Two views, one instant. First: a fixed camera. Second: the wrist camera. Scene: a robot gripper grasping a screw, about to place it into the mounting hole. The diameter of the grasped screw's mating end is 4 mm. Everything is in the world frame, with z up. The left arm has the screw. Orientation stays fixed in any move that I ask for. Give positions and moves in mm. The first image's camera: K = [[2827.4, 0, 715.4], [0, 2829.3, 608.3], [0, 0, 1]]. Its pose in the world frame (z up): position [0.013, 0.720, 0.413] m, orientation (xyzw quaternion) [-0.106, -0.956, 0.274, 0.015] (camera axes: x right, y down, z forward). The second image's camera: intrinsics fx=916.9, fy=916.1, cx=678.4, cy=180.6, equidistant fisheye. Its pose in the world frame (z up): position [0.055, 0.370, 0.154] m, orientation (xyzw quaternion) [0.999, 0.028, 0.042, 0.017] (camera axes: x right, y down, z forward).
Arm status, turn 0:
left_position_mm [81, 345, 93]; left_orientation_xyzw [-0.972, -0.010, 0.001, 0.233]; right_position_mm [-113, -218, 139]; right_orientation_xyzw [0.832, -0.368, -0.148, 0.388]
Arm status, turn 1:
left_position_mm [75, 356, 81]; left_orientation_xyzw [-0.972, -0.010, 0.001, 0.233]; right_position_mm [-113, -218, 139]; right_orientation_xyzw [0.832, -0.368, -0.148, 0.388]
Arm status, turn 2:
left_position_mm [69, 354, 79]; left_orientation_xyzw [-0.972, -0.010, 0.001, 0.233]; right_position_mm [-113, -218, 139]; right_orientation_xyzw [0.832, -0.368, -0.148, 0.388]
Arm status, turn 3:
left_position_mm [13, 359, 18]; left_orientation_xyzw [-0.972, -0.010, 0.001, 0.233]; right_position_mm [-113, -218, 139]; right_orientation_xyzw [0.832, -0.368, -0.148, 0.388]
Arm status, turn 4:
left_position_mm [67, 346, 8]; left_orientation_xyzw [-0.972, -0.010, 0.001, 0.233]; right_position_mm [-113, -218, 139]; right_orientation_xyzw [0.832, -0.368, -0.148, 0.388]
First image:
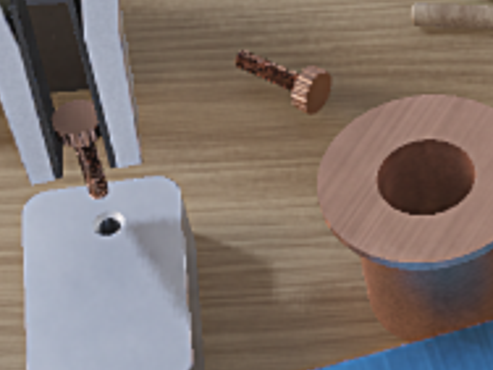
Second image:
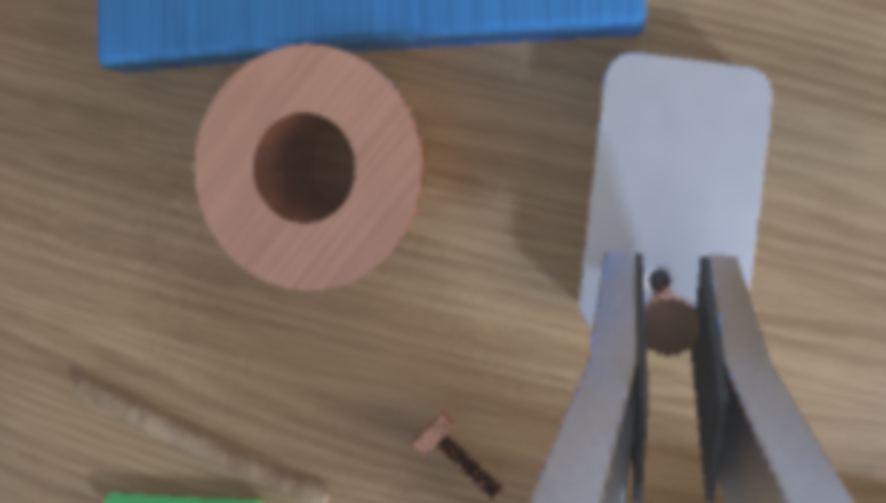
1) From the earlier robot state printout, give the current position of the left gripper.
[67, 346, 8]
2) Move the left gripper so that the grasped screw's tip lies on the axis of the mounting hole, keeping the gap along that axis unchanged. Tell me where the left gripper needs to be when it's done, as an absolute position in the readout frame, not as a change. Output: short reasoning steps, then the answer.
Now at [67, 346, 8]
Move by [0, 2, 0]
x: 67 + 0 = 67
y: 346 + 2 = 348
z: 8 + 0 = 8
So: [67, 348, 8]
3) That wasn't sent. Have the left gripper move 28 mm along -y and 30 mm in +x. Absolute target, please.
[97, 318, 8]
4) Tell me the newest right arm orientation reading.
[0.832, -0.368, -0.148, 0.388]
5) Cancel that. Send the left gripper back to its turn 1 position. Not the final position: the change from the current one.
[8, 10, 73]
